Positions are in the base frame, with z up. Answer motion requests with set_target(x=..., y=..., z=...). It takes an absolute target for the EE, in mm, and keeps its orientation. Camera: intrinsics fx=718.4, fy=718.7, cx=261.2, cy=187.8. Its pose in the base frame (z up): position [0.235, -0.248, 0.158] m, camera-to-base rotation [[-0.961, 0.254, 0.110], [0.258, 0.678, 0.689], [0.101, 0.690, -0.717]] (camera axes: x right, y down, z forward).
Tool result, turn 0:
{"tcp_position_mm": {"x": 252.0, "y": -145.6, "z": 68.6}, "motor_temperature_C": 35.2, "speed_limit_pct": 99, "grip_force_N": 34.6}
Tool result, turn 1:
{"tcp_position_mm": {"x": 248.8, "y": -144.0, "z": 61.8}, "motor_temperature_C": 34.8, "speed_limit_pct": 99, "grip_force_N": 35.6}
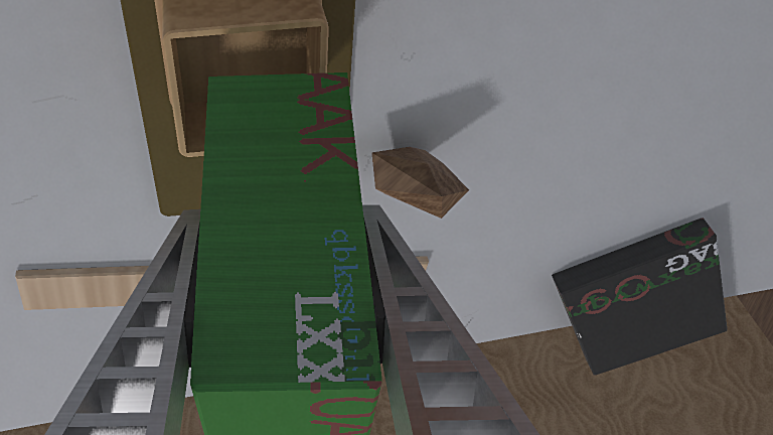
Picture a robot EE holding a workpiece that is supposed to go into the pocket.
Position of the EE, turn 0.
{"x": 252.0, "y": -145.6, "z": 68.6}
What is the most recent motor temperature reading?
34.8 C
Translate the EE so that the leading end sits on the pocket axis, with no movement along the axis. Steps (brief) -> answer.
Now at {"x": 248.8, "y": -144.0, "z": 61.8}
Move by {"x": 4.9, "y": -4.7, "z": 0.0}
x: 248.8 + 4.9 = 253.7
y: -144.0 - 4.7 = -148.7
z: 61.8 + 0.0 = 61.8
Answer: set_target(x=253.7, y=-148.7, z=61.8)
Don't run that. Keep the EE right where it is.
set_target(x=248.8, y=-144.0, z=61.8)
